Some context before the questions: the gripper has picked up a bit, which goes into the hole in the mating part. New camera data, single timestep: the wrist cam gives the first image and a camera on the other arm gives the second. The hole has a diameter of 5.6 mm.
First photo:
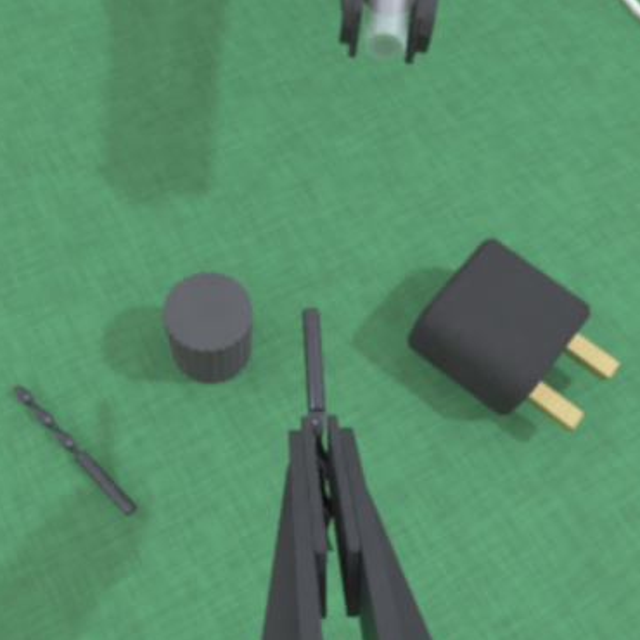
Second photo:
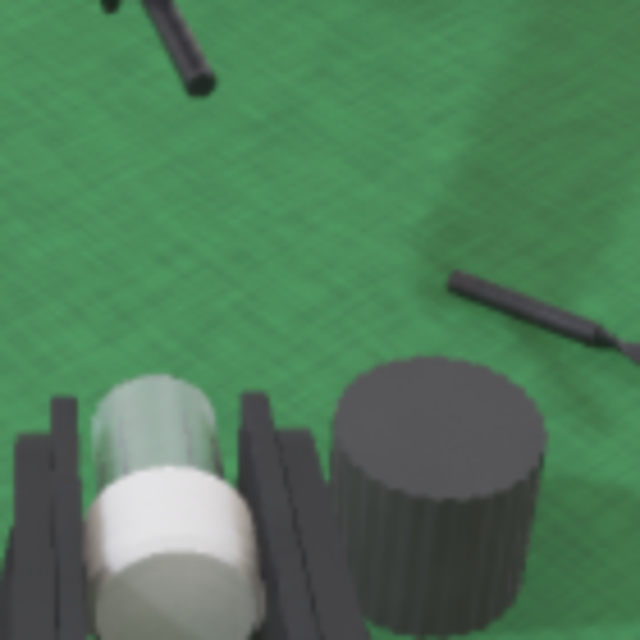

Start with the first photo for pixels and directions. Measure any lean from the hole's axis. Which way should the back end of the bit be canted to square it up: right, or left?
It should be canted left.
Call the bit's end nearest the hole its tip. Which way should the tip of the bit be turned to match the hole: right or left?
Right
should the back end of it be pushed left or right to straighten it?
left
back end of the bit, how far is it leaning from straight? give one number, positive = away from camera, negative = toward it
-5°
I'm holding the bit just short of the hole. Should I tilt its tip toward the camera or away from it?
Toward the camera.
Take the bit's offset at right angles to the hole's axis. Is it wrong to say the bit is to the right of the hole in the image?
Yes
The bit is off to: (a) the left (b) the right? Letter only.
a
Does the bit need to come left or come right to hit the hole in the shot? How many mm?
Right, 10.3 mm
